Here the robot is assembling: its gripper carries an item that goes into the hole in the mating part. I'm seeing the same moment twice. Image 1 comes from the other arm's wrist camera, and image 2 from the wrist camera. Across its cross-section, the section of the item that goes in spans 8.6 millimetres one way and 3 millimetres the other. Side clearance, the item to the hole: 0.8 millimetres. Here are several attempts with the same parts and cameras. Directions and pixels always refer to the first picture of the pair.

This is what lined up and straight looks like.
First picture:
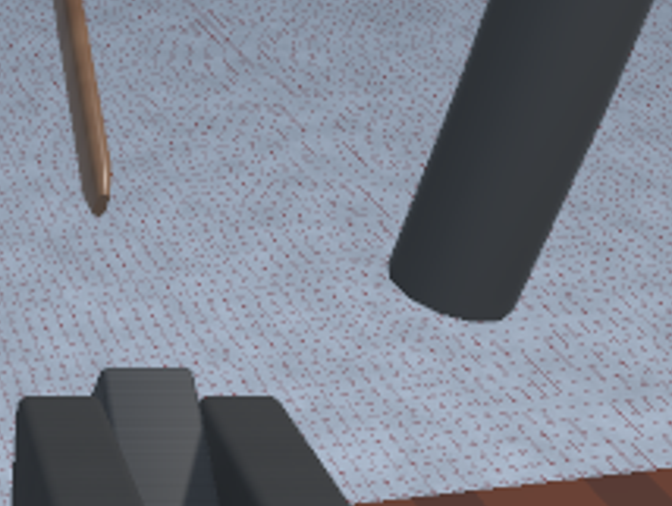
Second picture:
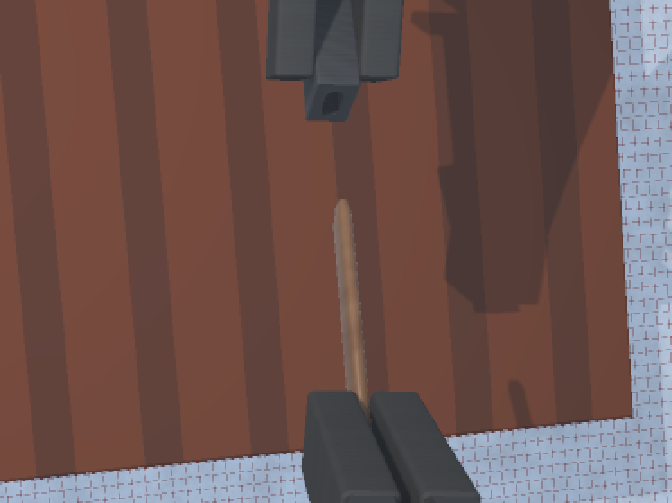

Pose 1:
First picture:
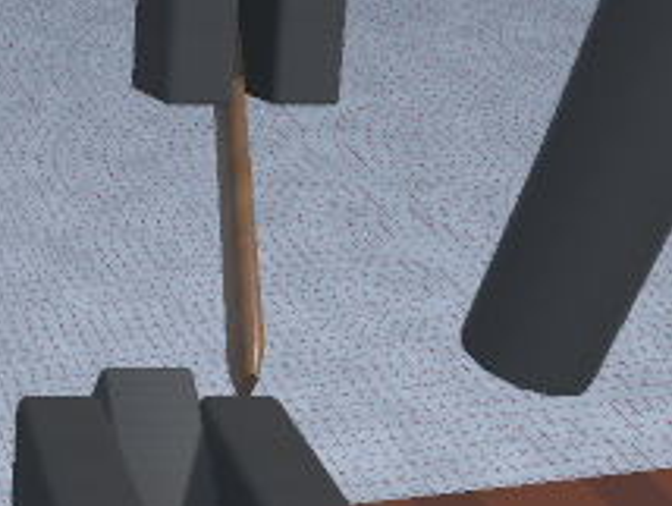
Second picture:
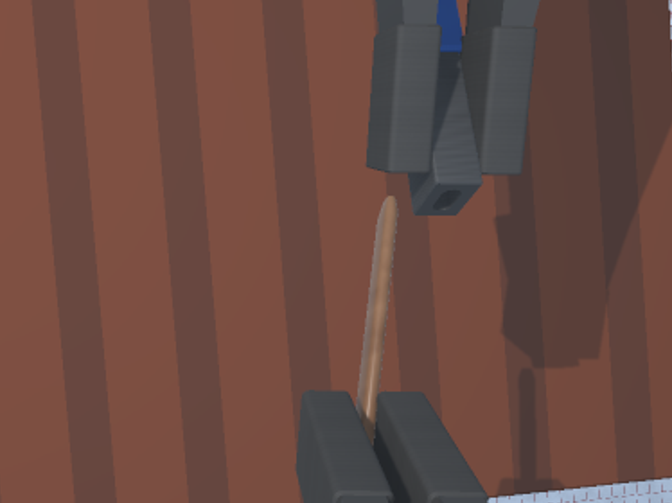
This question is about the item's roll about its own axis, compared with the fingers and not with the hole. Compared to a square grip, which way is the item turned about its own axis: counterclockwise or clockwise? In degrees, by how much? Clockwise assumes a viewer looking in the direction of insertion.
Counterclockwise, 1°
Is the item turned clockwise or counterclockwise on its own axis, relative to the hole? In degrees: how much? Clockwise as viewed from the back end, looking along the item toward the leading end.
0°
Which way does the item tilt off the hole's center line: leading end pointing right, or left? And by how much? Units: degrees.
Left, 8°
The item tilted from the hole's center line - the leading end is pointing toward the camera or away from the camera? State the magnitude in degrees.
Toward, 9°
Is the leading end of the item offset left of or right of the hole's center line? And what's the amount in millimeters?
Right, 13.5 mm

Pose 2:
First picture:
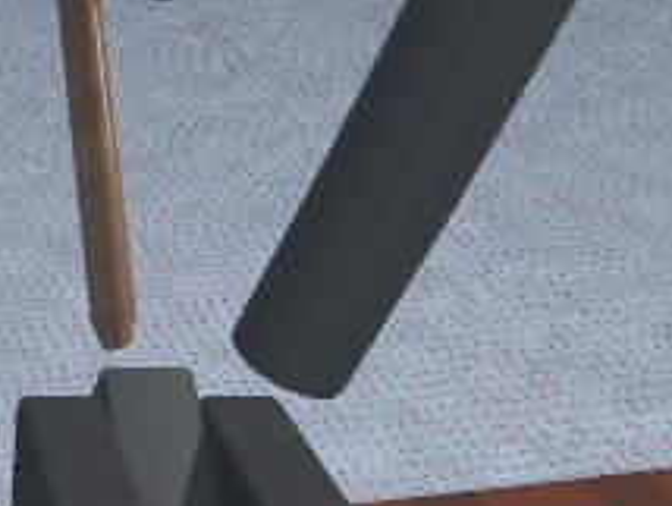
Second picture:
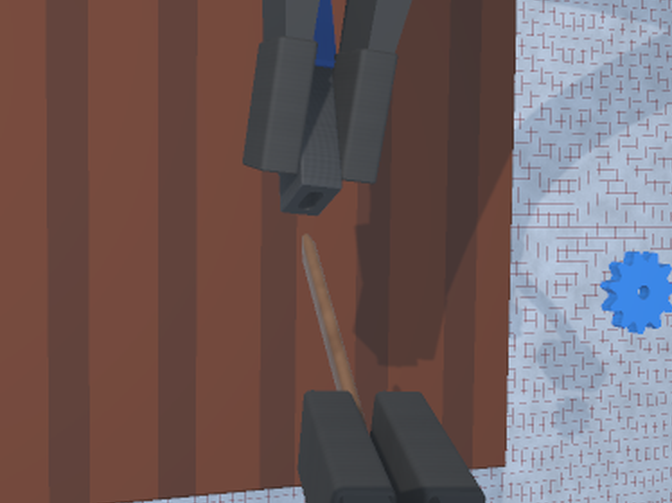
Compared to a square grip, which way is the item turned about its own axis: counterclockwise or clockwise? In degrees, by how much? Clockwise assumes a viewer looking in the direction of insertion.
Counterclockwise, 7°
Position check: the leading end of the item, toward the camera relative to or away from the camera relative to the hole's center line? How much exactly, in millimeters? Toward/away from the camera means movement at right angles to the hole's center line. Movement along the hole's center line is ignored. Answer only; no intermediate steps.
Away, 4.4 mm
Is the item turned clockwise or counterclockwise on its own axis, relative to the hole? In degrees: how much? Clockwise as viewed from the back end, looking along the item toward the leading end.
Counterclockwise, 17°
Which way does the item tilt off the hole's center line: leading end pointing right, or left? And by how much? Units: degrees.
Left, 3°
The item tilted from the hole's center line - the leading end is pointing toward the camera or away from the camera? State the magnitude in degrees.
Away, 19°
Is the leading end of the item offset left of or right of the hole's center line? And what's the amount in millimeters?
Left, 1.0 mm

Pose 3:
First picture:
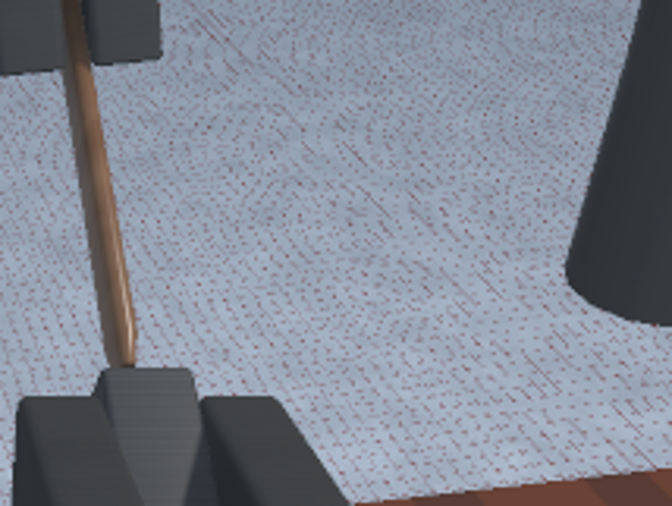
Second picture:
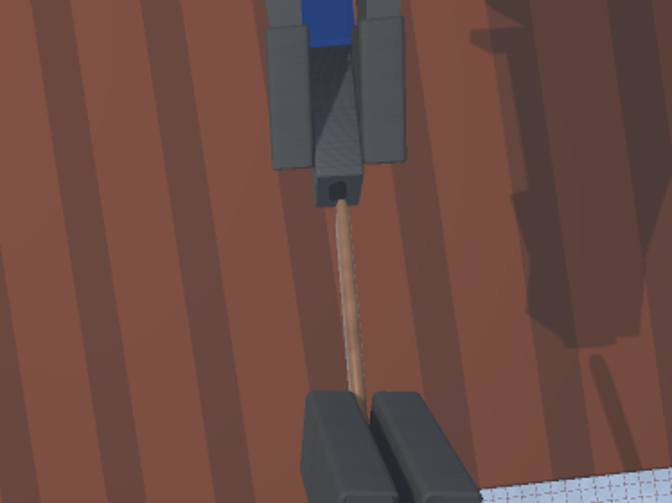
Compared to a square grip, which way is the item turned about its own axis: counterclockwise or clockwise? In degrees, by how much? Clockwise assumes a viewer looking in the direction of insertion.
Counterclockwise, 9°
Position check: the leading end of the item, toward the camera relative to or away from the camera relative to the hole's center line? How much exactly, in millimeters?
Toward, 0.1 mm
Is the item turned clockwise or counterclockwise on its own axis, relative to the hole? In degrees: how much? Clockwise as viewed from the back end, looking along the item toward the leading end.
0°
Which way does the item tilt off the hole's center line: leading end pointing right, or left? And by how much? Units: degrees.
0°
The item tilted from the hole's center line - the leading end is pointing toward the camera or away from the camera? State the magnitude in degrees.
0°
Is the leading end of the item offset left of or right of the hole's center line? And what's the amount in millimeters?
Left, 0.3 mm

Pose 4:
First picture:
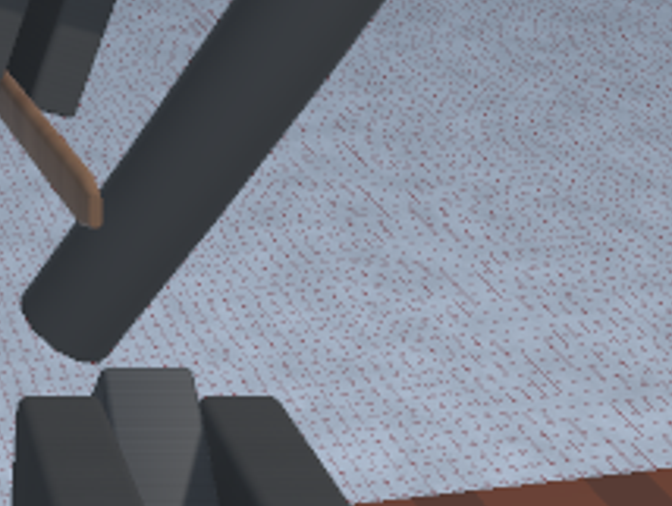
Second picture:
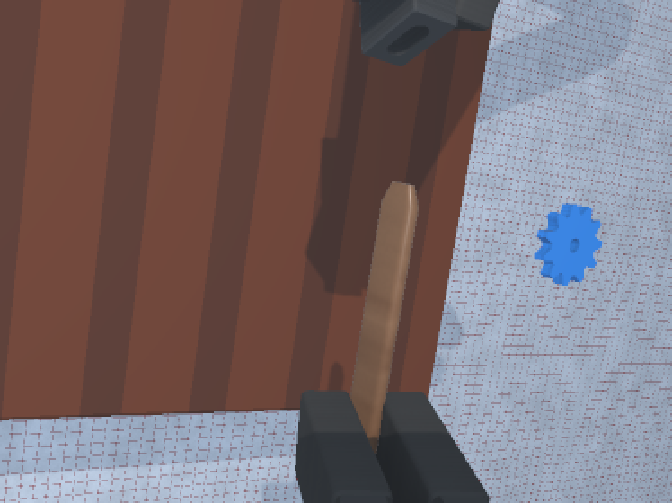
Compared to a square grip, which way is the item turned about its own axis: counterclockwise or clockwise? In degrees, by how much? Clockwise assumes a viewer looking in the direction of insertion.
Clockwise, 26°
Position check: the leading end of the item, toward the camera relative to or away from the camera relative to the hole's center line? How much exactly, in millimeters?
Away, 3.5 mm
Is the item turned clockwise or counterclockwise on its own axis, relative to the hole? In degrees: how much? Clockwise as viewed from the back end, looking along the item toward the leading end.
Clockwise, 5°
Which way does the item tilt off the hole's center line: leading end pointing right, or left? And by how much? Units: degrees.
Right, 16°
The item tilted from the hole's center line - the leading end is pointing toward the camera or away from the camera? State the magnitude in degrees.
Toward, 26°
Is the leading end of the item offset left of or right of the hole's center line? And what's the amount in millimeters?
Left, 0.8 mm
